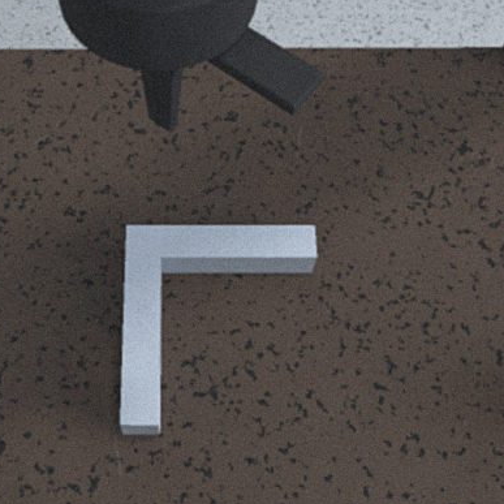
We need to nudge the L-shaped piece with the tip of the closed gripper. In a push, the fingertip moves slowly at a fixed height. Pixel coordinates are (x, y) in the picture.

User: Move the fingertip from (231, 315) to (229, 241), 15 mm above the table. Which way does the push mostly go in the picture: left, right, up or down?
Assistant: up

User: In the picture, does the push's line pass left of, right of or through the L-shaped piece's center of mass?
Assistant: Right of it

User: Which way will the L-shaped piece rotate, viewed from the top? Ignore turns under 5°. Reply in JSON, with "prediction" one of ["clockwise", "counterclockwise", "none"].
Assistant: {"prediction": "counterclockwise"}
